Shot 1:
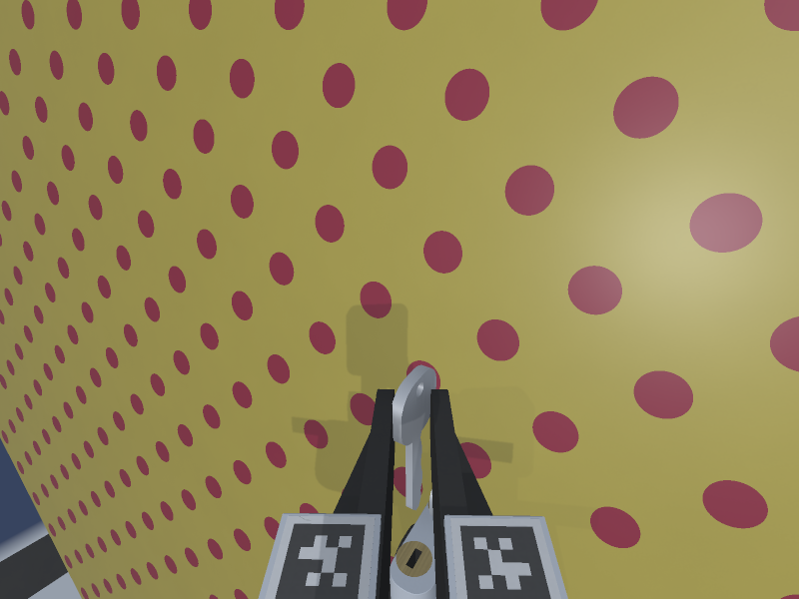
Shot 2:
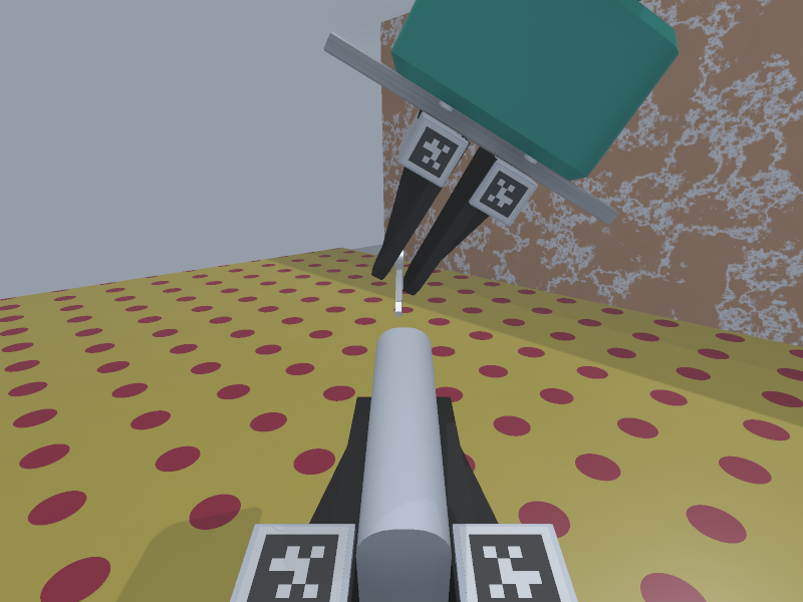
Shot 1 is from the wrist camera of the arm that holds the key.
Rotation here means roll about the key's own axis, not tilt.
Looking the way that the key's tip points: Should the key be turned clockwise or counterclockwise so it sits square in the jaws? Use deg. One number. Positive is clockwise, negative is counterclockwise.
-29
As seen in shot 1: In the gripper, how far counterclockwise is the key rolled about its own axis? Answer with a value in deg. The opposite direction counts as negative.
-29
